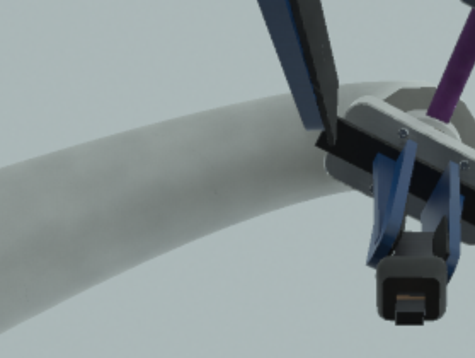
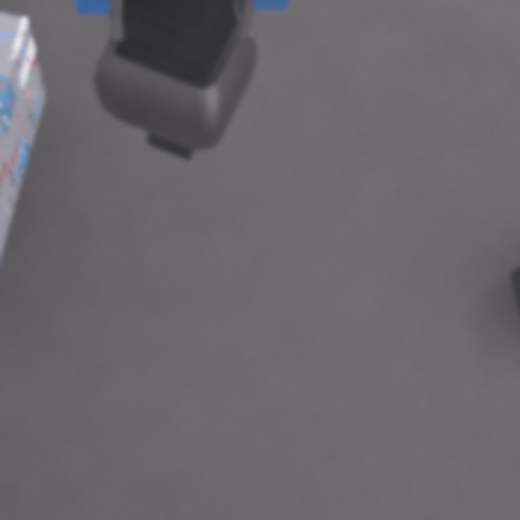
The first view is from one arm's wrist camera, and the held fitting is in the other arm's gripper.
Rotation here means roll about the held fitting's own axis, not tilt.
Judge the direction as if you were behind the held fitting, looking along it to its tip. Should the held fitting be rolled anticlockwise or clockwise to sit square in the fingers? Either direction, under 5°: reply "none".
Anticlockwise

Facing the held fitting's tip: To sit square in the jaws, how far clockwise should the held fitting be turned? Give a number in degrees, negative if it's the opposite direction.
27

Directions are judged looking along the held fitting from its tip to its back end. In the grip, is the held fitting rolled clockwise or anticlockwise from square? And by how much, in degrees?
27° anticlockwise

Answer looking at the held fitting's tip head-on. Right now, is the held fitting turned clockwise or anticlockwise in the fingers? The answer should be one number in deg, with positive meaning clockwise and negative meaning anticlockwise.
-27

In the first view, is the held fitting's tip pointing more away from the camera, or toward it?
Toward
